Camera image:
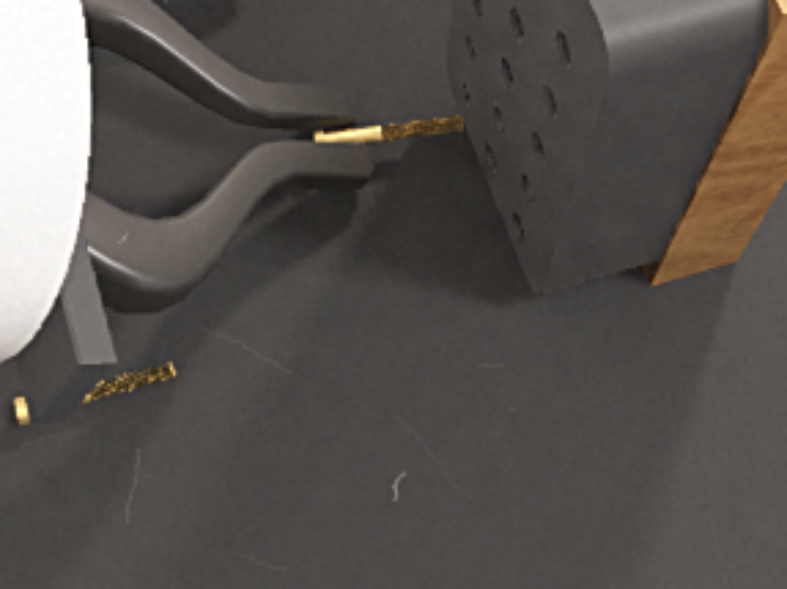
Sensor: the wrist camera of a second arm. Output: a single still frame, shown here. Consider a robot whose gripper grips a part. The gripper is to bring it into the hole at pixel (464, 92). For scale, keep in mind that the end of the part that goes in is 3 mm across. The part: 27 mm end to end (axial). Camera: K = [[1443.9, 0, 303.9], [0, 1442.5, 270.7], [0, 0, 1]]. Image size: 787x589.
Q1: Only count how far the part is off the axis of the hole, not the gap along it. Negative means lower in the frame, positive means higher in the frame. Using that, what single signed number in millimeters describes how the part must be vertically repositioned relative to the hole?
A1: +5 mm

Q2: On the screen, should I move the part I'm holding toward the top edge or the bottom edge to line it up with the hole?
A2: top

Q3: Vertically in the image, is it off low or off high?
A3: Low

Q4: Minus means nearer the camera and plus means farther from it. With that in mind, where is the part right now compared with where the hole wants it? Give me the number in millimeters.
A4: +6 mm

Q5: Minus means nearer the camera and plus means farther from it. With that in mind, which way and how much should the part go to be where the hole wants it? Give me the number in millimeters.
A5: -6 mm

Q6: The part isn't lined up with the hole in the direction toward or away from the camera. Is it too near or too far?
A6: Too far

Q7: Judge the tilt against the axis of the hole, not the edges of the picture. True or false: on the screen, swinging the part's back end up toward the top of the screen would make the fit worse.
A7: True

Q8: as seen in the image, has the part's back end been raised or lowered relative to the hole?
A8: it's been raised.
